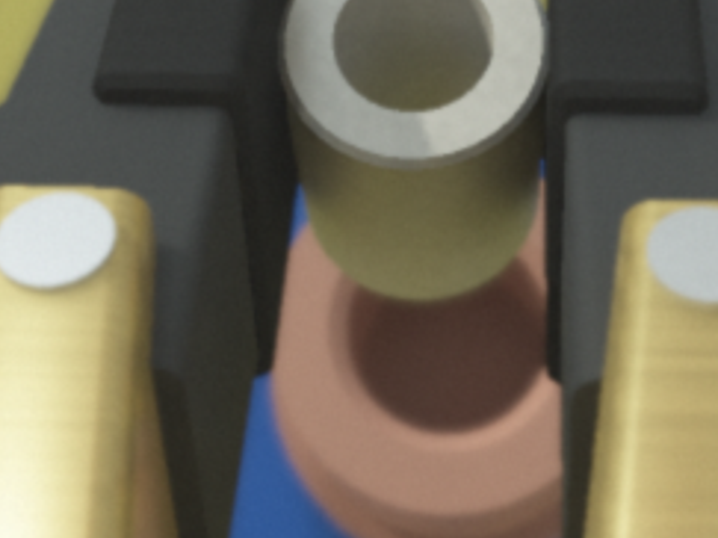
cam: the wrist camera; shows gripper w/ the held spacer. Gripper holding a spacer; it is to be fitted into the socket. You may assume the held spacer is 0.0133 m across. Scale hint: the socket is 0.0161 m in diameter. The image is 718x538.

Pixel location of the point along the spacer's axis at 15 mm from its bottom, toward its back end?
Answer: [414, 59]
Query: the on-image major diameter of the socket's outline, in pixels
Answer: 209 px
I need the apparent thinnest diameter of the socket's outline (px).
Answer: 204 px
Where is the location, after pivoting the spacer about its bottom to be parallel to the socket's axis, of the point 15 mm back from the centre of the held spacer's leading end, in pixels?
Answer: [408, 100]
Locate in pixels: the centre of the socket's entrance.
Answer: [447, 325]
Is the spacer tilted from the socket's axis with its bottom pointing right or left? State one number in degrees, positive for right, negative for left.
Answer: -1.1
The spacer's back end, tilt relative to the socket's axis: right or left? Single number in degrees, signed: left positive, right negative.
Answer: -1.1
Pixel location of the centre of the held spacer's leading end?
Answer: [421, 184]
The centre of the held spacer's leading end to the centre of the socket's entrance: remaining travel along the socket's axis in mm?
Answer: Hard to tell from nearly end-on: probably 35 to 51 mm. A side view would help.
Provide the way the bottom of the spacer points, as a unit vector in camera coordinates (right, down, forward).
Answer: [0.03, 0.58, 0.81]
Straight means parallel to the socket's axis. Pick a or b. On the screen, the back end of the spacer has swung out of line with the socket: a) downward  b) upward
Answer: b
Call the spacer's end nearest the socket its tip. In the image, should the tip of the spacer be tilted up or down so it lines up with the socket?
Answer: up
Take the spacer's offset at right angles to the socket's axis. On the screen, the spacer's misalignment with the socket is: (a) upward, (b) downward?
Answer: (b) downward
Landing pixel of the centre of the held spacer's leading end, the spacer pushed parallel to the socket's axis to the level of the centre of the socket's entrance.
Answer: [447, 347]
